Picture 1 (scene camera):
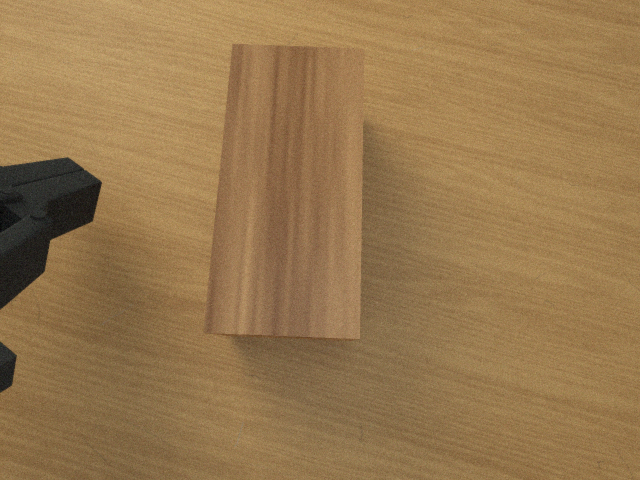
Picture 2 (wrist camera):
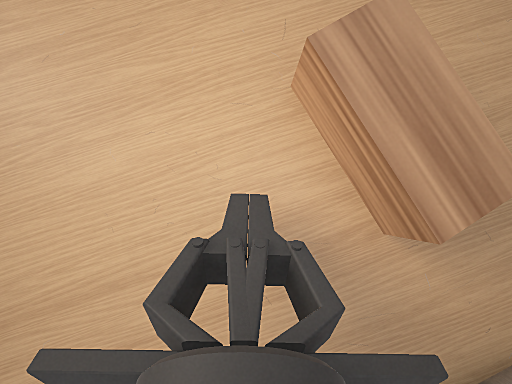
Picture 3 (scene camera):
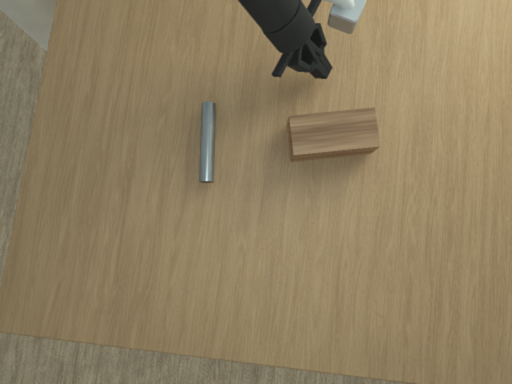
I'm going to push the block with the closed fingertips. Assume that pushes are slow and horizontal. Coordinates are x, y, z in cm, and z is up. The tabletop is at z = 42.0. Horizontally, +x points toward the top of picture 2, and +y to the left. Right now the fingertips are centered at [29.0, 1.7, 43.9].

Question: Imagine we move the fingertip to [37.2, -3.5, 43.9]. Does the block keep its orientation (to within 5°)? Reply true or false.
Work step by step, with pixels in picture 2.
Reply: The push goes from [248, 209] to [333, 73].
In picture 2, it goes mostly up.
The center of mass is at [390, 126]. Projected to the push's height, it's at [385, 129].
The push's line passes left of the center of mass.
Pushing up, left of the center of mass, turns it clockwise.
Answer: false

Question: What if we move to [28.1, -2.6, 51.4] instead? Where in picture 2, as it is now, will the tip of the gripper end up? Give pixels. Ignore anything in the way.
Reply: [419, 245]

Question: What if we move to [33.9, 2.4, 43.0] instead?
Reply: [236, 130]
